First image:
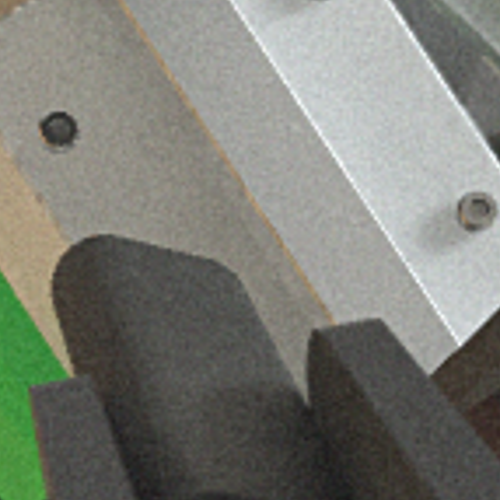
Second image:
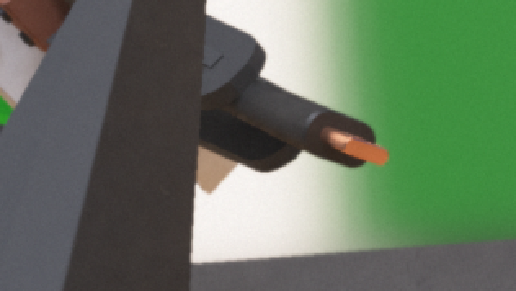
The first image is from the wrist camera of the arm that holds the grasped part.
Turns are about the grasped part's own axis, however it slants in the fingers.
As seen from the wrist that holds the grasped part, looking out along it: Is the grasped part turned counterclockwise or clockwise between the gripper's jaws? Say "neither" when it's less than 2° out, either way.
clockwise
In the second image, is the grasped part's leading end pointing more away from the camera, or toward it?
toward
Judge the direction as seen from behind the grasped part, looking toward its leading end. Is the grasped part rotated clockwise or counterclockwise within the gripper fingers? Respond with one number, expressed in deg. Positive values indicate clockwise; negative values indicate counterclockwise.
26
